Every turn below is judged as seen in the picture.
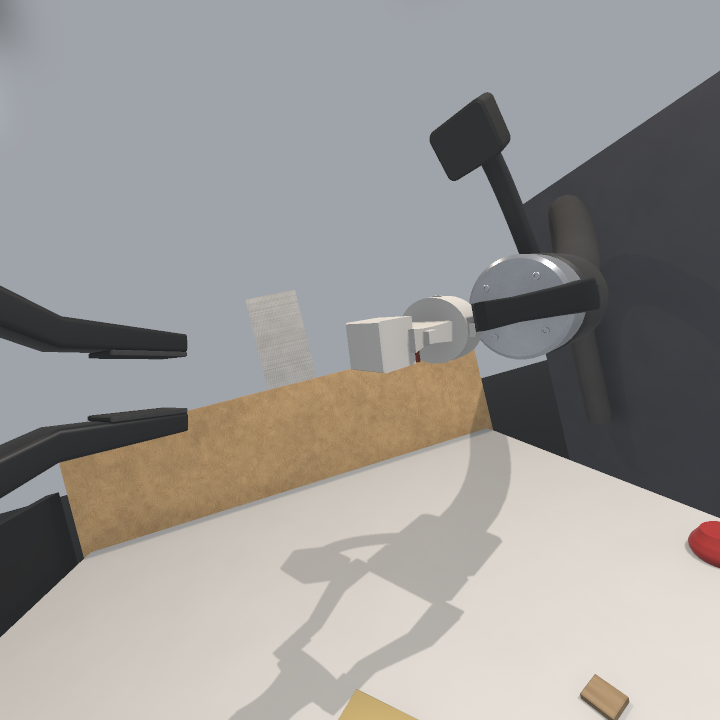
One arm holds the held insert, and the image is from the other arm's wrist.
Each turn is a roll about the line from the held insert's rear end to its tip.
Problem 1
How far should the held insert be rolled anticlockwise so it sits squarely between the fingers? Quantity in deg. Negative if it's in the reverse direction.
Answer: 7
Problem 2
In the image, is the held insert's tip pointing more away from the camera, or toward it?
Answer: Toward
